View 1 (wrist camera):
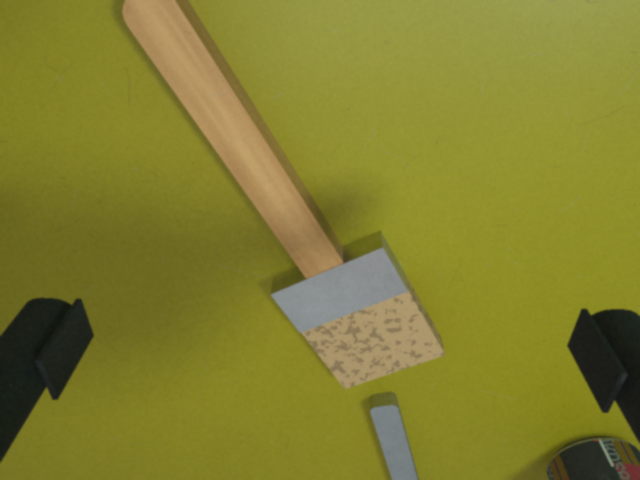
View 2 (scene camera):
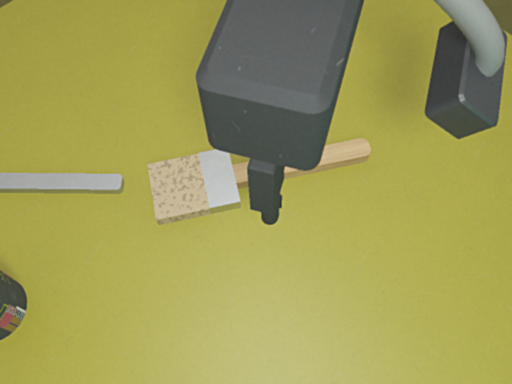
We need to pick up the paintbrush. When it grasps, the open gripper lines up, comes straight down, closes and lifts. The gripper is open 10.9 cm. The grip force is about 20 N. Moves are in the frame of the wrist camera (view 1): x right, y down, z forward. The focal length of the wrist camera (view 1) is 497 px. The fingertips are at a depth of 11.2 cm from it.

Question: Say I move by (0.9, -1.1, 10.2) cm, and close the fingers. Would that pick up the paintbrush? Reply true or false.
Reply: true

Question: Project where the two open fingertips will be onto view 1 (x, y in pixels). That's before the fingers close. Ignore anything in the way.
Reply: (219, 255) and (472, 260)
